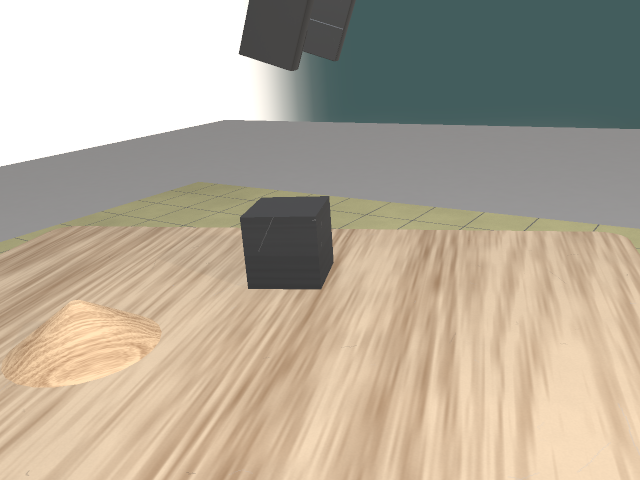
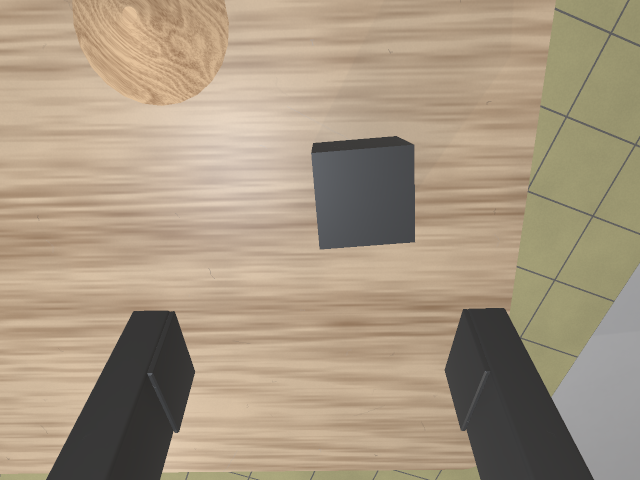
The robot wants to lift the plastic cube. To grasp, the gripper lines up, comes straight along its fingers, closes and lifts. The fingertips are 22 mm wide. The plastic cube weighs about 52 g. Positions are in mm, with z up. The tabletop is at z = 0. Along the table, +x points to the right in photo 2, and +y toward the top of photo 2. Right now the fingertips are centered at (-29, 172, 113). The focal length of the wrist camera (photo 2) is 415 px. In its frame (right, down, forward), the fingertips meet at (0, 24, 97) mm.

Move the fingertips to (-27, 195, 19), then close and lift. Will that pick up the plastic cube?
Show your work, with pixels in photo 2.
Open fingertips: (252, 175) and (396, 174)
Their height above the table: 19 mm
Way in: a finger hits the plastic cube at (414, 229).
Answer: No.
